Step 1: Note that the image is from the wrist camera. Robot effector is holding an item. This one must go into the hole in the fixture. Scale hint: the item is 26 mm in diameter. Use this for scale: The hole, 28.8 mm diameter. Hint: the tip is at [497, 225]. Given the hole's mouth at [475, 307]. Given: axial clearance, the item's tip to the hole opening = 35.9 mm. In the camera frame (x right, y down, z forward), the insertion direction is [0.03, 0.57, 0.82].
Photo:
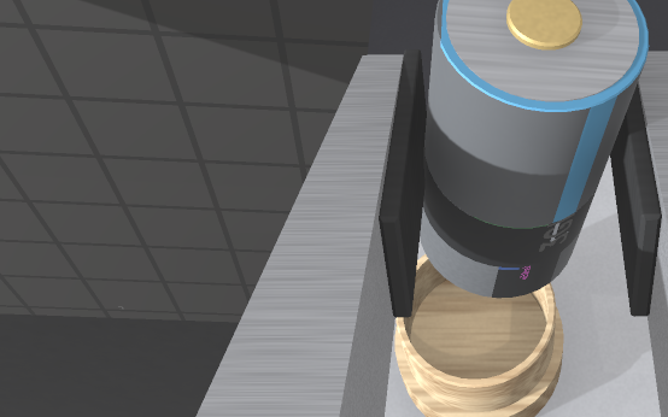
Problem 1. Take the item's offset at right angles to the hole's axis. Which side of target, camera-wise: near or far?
Near.

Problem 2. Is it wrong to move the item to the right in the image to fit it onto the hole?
Yes

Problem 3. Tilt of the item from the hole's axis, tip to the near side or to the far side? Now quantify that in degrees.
near side, 0.9°

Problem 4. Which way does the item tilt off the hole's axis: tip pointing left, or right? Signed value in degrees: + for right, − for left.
-8.0

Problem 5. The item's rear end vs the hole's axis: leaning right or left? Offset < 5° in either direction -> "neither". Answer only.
right
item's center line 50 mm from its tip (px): [543, 22]
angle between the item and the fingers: 75.3°
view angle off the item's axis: 29.7°
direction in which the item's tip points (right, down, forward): [-0.10, 0.59, 0.80]
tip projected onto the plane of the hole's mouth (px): [501, 310]
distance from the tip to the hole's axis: 5 mm
